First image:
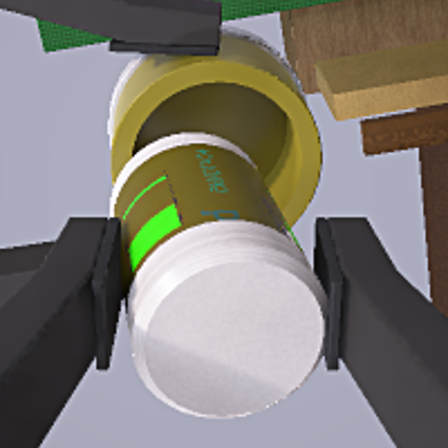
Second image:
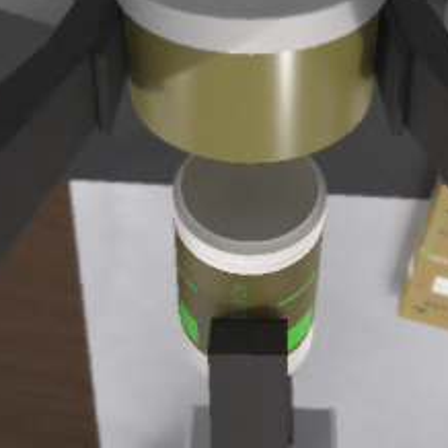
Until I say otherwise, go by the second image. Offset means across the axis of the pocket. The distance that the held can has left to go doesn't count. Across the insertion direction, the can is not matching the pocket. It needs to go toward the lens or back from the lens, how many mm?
Back from the lens, 9 mm.

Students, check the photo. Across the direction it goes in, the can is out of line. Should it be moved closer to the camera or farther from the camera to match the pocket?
Farther

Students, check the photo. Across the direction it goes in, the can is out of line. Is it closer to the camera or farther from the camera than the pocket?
Closer

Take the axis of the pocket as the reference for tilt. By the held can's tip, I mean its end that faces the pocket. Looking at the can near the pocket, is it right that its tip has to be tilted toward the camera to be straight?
No

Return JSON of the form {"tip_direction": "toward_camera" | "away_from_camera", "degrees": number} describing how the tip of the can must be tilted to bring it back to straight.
{"tip_direction": "away_from_camera", "degrees": 6}
